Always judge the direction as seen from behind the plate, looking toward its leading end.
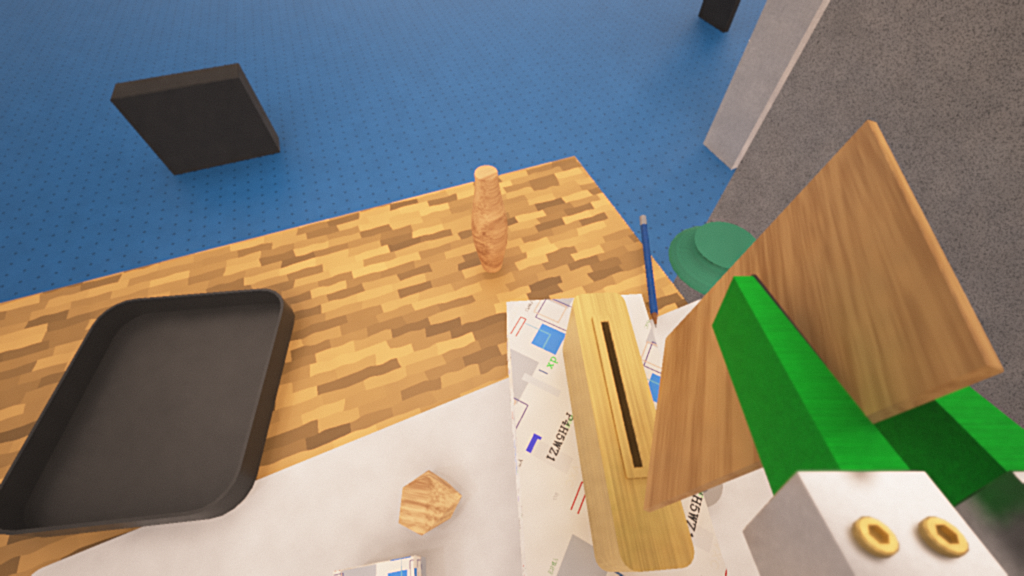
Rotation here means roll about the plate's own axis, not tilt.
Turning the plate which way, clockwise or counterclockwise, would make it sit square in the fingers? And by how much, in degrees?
counterclockwise, 20°
